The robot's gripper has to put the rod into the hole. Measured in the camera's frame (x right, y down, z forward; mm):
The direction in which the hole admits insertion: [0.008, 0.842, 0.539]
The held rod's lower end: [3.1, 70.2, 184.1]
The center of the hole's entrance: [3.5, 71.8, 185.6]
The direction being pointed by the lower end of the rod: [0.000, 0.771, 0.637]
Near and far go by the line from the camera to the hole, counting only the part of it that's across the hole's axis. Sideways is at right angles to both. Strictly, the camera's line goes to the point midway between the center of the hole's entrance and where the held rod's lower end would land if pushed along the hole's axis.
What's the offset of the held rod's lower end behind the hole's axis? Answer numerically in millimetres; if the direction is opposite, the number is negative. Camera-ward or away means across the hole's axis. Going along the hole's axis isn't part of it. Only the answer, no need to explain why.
-0.4
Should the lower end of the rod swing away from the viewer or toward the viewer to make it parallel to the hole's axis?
toward
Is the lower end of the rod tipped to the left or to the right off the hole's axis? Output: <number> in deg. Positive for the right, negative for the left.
-1
